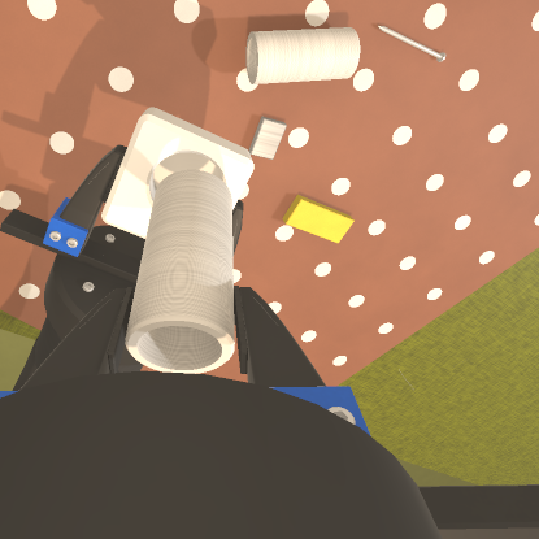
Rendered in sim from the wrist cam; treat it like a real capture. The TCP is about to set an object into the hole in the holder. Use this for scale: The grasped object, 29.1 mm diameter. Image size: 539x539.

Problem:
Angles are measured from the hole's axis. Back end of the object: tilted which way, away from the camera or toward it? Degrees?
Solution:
Away from the camera, 19°

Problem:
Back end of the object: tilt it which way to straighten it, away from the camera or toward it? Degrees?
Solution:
Toward the camera, 19°

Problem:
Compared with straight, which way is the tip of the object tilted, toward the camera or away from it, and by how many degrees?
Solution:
Toward the camera, 19°

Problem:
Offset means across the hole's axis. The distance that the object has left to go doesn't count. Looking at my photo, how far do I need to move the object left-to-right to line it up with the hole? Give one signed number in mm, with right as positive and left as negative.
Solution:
-3.1 mm

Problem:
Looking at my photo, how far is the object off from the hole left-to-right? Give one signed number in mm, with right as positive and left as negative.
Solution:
+3.1 mm
